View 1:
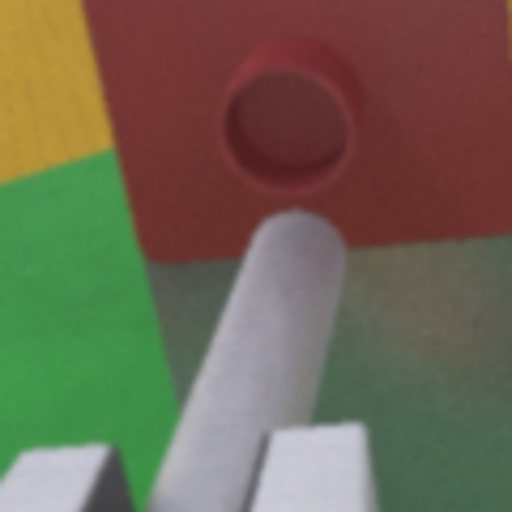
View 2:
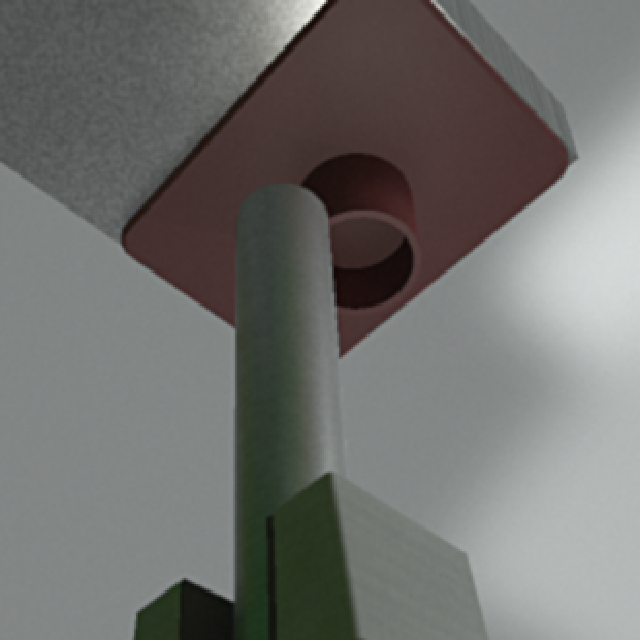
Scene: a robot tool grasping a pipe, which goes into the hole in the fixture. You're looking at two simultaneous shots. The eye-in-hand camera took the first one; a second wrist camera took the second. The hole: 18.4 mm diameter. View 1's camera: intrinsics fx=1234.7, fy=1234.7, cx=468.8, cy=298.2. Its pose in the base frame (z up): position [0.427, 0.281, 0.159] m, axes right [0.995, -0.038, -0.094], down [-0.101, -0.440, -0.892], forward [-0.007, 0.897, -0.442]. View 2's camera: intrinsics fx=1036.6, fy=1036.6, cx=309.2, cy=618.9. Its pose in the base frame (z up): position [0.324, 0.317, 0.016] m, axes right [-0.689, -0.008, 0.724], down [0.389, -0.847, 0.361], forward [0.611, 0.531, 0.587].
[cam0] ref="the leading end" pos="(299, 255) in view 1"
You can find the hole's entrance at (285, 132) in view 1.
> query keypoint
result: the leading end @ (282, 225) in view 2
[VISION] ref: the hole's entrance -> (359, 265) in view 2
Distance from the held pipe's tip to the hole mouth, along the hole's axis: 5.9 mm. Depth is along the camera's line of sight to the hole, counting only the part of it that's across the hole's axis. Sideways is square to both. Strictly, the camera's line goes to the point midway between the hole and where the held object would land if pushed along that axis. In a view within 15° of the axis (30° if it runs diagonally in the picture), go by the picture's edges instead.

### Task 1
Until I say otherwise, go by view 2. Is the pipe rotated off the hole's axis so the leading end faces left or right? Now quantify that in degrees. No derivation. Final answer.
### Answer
0°
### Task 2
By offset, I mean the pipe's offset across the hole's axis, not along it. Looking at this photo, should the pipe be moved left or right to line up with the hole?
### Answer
It should be moved right.
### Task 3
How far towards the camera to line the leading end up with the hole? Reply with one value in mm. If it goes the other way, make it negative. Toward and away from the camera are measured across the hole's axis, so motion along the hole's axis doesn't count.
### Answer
-13.1
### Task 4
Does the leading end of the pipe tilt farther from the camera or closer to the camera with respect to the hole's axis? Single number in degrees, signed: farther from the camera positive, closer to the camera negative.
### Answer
0
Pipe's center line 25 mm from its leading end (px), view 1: (275, 332)
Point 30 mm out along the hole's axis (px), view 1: (253, 207)
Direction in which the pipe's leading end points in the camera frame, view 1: [0.00, -0.44, 0.90]
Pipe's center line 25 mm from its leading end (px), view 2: (286, 334)
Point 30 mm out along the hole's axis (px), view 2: (372, 391)
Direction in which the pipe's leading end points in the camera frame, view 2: [-0.04, -0.83, 0.56]
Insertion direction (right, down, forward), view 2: [-0.04, -0.83, 0.56]
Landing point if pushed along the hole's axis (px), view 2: (281, 202)
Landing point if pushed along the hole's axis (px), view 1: (303, 239)
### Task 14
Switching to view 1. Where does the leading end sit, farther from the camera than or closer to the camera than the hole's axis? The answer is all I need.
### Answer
Farther
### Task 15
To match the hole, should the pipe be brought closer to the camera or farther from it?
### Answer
Closer
